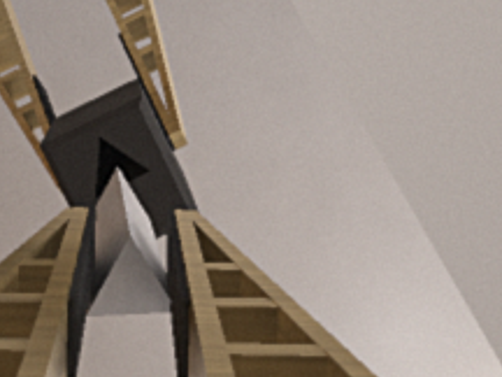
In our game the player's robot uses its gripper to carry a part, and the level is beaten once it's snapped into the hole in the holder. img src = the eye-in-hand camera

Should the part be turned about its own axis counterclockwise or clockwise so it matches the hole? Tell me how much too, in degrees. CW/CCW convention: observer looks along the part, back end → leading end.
25 degrees counterclockwise
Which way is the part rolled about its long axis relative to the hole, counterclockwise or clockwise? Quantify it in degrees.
25 degrees clockwise
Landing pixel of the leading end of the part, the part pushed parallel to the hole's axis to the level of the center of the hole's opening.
(118, 175)
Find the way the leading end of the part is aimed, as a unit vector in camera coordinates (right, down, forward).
[-0.08, 0.02, 1.00]
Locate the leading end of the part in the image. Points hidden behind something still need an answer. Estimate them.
(118, 203)
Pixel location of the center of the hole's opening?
(115, 168)
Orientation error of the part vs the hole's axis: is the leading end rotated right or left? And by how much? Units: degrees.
2 degrees left
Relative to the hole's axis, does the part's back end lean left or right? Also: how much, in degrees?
2 degrees right
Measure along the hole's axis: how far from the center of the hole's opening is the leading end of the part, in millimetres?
Hard to tell when looking along the axis: roughly 17 to 37 mm. A look from the side would settle it.
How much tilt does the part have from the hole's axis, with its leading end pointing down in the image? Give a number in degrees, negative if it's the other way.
1
